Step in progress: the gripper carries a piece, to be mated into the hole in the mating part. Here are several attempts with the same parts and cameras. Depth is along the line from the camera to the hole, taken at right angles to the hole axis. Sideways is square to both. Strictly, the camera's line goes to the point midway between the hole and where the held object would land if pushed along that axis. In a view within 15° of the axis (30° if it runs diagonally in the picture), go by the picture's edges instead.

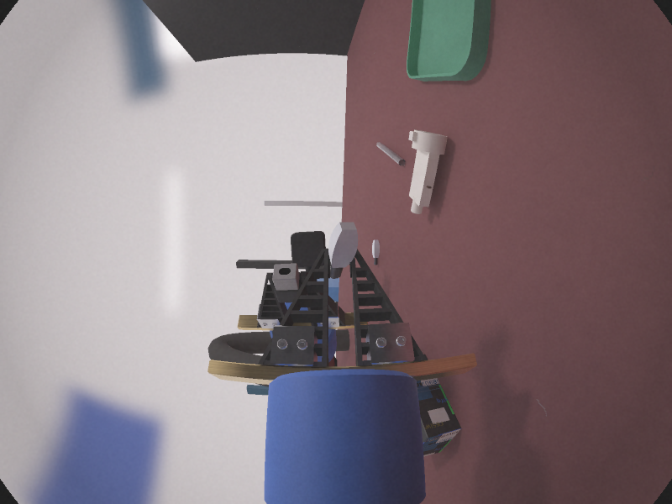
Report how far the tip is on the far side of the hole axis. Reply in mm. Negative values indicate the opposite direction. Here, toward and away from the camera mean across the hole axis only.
-16
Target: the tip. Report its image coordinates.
[334, 275]
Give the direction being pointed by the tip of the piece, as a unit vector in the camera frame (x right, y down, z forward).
[-0.17, 0.68, 0.72]

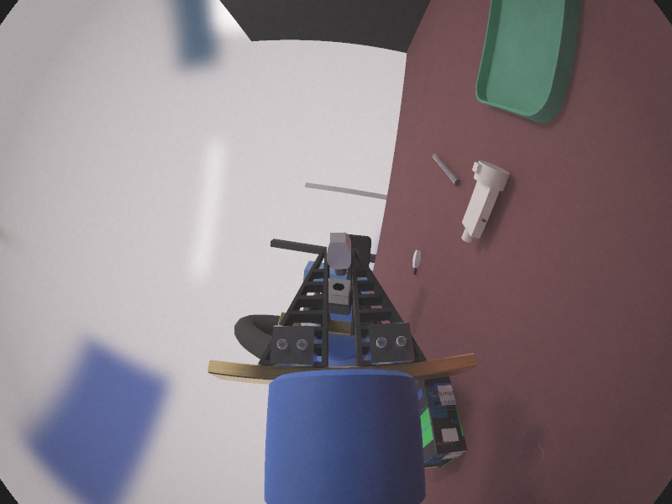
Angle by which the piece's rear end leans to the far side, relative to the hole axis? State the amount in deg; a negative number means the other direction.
-10.2
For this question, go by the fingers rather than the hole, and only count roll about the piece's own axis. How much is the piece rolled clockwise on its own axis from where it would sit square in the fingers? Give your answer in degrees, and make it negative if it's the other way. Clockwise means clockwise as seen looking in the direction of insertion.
1.9
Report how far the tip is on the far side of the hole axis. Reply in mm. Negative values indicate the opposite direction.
-3
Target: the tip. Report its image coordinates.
[340, 272]
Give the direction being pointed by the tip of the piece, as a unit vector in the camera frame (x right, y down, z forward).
[0.05, 0.50, 0.87]

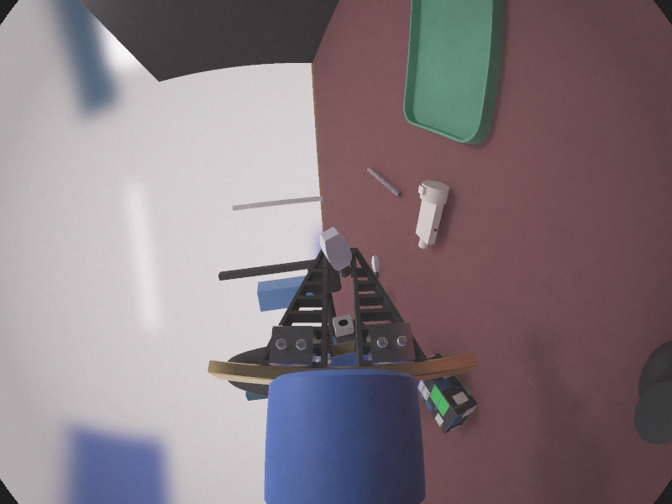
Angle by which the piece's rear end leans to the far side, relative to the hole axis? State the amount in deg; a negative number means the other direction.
-5.6
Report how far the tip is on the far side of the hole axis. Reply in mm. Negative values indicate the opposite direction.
1
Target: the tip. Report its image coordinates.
[346, 273]
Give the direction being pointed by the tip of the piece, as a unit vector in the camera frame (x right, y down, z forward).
[0.24, 0.55, 0.80]

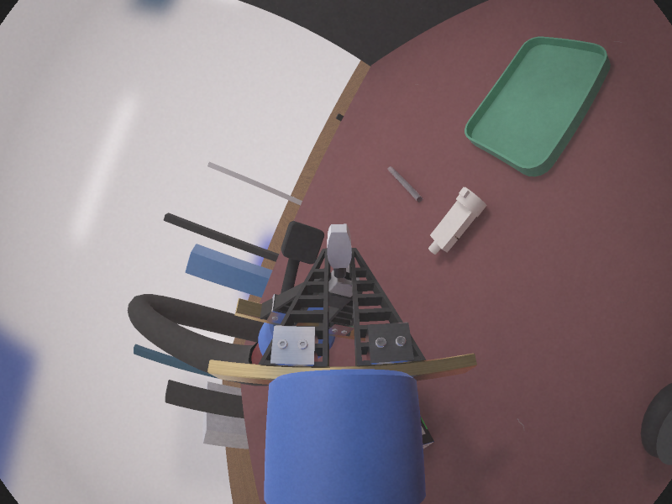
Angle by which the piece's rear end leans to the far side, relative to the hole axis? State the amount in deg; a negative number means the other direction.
-17.5
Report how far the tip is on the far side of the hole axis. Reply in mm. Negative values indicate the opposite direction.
-5
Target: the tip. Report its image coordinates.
[340, 275]
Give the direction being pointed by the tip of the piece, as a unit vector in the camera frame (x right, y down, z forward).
[0.03, 0.64, 0.77]

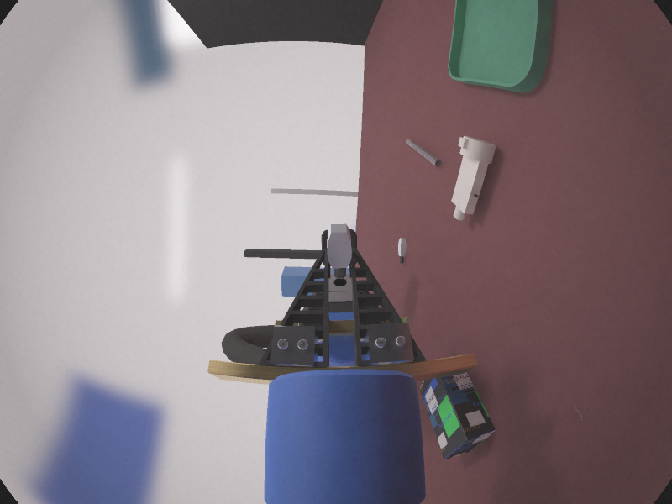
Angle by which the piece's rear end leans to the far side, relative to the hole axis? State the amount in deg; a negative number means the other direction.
0.0
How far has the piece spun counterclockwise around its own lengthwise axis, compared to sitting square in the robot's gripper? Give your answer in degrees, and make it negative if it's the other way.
0.0
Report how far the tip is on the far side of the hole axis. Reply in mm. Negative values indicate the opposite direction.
0
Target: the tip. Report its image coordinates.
[340, 275]
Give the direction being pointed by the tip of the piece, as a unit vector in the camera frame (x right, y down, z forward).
[0.03, 0.64, 0.77]

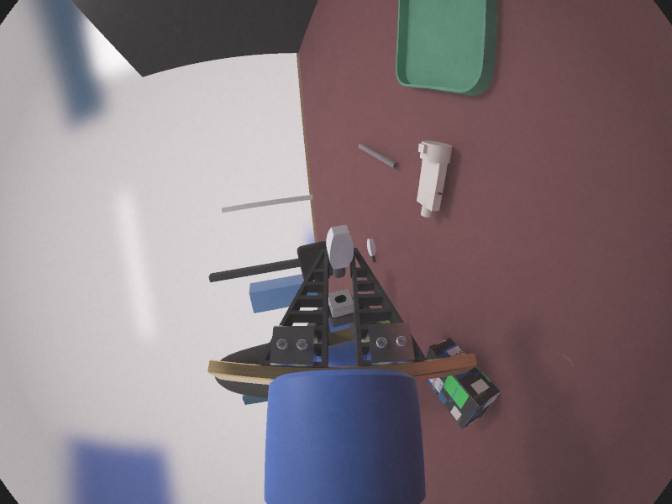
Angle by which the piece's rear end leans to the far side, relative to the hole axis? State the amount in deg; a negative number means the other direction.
-2.0
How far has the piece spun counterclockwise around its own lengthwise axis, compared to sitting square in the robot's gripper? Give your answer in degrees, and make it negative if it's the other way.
11.8
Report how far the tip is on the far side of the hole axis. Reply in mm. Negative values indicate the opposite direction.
2
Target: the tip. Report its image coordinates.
[339, 274]
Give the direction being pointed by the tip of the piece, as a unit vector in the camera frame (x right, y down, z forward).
[0.00, 0.62, 0.79]

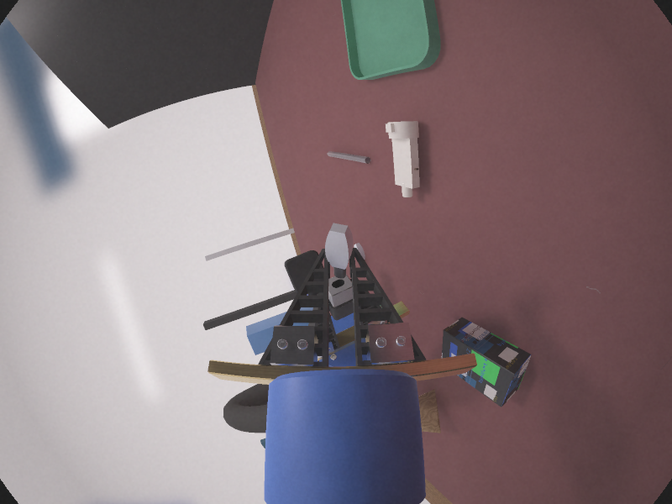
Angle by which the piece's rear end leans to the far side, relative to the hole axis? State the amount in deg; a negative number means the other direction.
-6.7
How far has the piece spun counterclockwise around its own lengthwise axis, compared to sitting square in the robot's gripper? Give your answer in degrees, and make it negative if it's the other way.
-18.0
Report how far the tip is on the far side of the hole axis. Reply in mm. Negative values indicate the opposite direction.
1
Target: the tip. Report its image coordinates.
[340, 275]
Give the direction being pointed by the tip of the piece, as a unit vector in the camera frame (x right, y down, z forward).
[0.03, 0.64, 0.77]

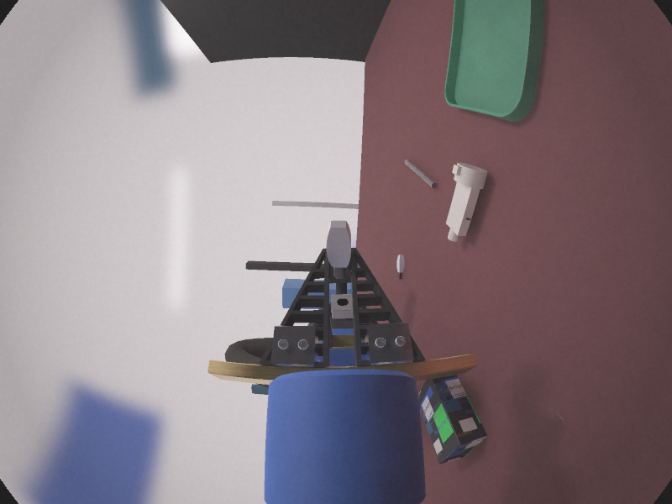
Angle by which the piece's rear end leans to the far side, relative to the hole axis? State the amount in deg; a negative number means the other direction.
2.4
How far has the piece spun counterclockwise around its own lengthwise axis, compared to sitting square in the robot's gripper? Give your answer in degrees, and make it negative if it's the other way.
-4.2
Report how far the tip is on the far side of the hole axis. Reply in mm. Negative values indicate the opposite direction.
-1
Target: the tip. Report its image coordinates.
[340, 276]
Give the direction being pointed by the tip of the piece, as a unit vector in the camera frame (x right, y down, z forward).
[0.03, 0.71, 0.71]
